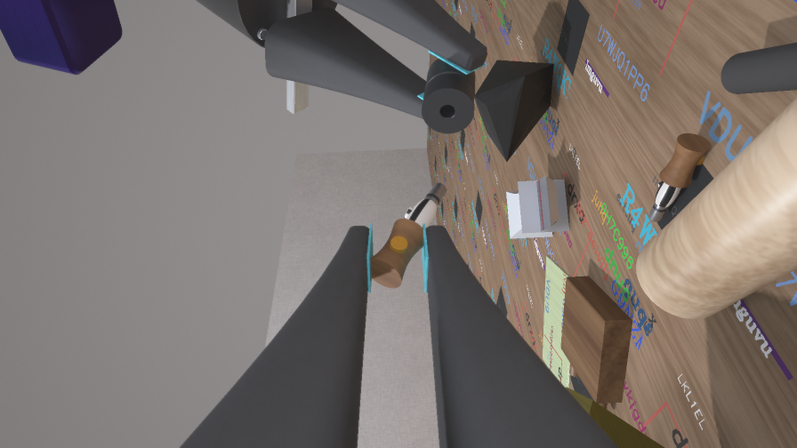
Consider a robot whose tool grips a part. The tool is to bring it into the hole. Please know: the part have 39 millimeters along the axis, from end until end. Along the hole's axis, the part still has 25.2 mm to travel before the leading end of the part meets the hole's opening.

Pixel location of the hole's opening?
(447, 111)

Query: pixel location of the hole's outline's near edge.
(448, 105)

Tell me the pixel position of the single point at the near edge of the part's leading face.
(440, 182)

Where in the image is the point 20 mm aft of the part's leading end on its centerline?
(413, 229)

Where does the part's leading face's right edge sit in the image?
(447, 190)

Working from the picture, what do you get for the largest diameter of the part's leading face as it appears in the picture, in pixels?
15

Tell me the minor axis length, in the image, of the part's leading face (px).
10

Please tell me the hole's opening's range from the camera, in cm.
16.4 cm

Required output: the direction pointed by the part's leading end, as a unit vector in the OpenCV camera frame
[0.46, -0.65, 0.61]

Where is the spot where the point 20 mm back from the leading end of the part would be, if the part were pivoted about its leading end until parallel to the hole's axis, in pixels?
(435, 234)

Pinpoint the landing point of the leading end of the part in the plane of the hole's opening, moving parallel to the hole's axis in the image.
(444, 141)

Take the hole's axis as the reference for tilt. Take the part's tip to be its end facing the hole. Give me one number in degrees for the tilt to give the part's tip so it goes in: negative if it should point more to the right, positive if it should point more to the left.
+20°

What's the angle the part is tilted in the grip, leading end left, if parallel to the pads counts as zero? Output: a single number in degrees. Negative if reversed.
-27

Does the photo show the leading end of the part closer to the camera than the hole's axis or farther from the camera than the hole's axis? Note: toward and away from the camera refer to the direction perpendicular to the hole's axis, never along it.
Farther

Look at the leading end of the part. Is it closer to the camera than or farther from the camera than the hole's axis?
Farther

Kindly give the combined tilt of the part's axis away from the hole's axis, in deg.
20
